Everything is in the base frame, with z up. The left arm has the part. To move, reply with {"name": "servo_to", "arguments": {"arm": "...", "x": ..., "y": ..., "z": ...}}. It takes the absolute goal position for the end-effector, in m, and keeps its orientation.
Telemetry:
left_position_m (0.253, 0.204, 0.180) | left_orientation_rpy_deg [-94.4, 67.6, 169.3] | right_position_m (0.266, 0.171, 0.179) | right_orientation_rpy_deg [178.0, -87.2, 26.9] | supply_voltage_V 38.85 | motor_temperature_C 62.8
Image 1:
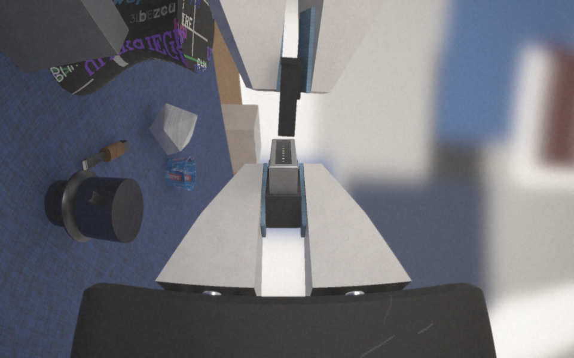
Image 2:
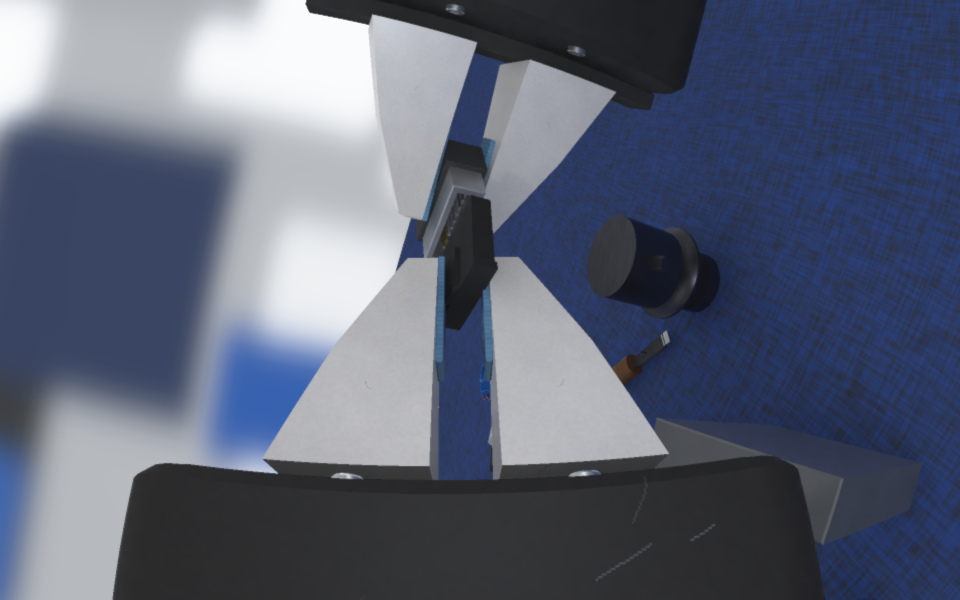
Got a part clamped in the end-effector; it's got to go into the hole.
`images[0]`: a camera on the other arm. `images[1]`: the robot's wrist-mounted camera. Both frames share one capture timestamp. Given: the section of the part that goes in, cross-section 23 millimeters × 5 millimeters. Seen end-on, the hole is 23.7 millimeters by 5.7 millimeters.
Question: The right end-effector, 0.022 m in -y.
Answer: {"name": "servo_to", "arguments": {"arm": "right", "x": 0.266, "y": 0.149, "z": 0.179}}
